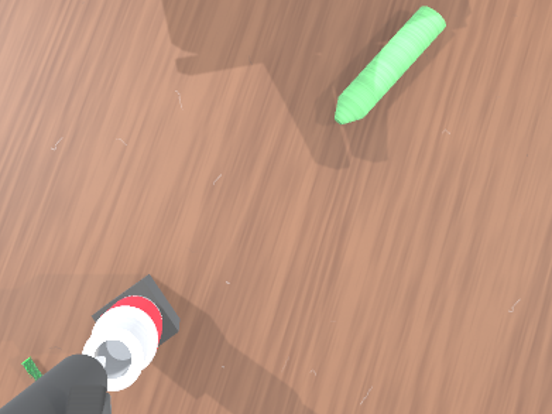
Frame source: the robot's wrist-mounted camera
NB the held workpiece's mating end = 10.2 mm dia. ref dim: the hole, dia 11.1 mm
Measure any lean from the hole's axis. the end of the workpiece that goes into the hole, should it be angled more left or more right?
left

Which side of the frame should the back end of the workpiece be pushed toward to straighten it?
Right

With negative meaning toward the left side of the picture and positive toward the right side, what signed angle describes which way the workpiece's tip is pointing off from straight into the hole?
+2°

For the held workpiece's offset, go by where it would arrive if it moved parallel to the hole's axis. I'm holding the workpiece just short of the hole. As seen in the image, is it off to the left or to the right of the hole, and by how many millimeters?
To the left, 2.5 mm

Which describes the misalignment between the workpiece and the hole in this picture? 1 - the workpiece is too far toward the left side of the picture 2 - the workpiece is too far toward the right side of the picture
1
